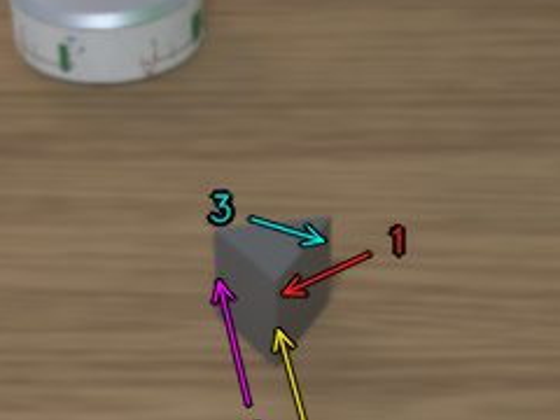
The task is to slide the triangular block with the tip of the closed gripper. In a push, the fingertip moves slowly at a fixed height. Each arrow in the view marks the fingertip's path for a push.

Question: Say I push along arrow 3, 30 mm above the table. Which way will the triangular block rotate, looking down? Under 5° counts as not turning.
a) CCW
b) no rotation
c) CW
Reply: c
